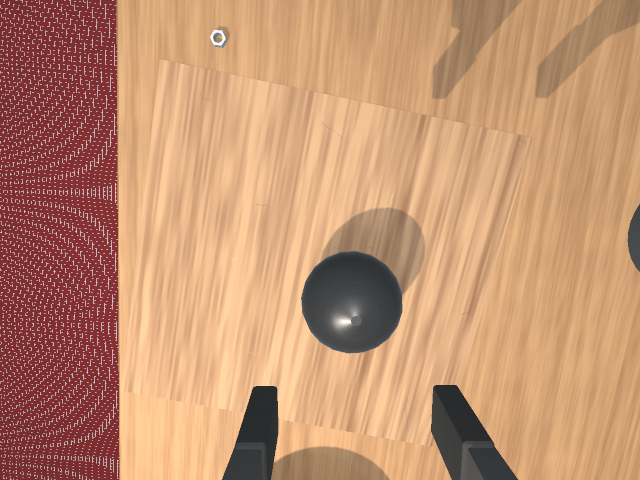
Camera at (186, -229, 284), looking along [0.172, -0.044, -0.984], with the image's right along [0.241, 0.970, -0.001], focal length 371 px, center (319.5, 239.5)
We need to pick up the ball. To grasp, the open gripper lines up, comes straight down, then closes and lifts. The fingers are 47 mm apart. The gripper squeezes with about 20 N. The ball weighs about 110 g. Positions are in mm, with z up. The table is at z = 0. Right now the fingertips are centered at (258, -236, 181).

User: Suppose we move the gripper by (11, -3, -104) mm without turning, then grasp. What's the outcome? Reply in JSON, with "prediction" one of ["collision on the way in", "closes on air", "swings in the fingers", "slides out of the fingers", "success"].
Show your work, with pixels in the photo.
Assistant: Open fingertips: (298, 315) and (378, 314)
Their height above the table: 77 mm
Way in: clear.
Between the pads: nothing. They close 7 mm short of it.
Answer: {"prediction": "closes on air"}
